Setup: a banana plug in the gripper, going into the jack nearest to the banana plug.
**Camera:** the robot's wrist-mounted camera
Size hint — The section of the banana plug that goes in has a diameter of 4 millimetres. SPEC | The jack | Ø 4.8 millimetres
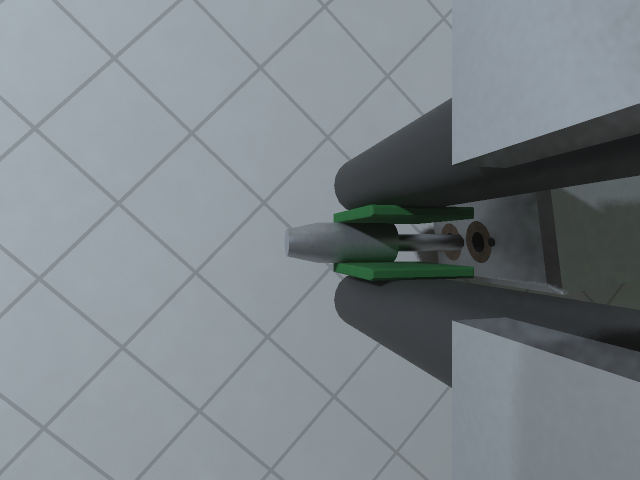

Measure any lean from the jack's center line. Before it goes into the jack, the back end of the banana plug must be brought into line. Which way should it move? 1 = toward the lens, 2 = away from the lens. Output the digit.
2
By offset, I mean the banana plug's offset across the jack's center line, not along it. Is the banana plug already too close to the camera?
No
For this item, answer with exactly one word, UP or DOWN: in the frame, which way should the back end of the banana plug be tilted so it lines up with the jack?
DOWN
